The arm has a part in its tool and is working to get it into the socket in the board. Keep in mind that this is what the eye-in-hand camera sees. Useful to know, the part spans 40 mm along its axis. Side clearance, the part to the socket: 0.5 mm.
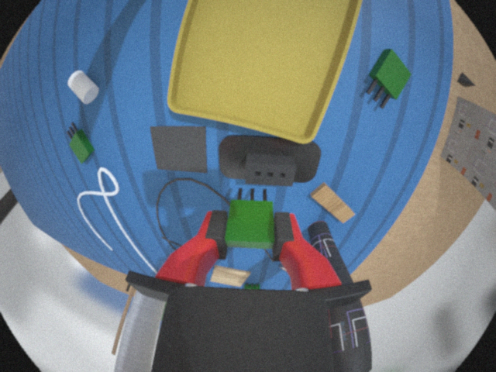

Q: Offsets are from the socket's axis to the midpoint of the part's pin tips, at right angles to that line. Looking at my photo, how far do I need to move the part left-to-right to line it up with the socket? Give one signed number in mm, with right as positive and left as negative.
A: +12 mm
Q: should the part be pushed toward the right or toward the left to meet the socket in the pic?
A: toward the right
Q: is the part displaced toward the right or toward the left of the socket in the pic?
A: toward the left
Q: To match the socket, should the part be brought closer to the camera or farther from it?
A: Closer
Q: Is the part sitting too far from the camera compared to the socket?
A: Yes
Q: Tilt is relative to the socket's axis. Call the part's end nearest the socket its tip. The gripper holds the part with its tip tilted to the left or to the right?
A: The tip is tilted to the right.
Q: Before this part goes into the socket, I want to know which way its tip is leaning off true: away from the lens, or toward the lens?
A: Toward the lens
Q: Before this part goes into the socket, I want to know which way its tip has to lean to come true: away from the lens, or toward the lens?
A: Away from the lens
